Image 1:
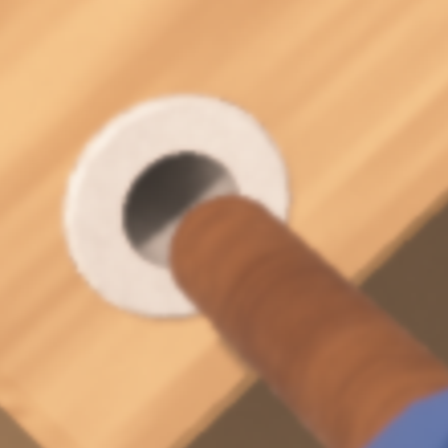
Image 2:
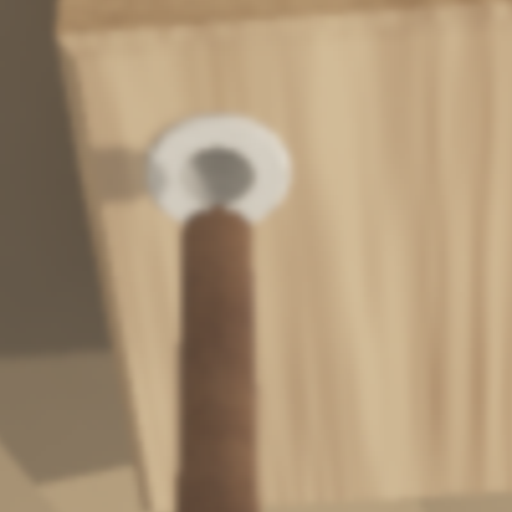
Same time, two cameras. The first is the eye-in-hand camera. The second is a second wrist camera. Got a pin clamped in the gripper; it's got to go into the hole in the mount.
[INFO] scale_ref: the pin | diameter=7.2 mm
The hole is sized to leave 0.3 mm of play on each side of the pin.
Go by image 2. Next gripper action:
It's lined up and straight, so slide it straight in.
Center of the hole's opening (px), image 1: (182, 210)
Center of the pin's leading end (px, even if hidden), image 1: (223, 249)
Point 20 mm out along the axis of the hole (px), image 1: (289, 314)
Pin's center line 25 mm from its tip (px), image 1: (375, 397)
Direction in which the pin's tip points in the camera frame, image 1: [-0.45, -0.25, 0.86]
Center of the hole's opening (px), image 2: (217, 176)
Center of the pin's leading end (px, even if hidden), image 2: (216, 230)
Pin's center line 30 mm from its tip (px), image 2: (217, 460)
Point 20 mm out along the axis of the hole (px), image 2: (217, 315)
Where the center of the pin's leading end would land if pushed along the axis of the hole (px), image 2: (216, 177)
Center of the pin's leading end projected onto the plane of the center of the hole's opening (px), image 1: (183, 210)

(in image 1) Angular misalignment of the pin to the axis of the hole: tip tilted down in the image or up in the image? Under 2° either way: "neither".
neither

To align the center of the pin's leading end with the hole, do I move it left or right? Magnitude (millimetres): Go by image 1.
0 mm
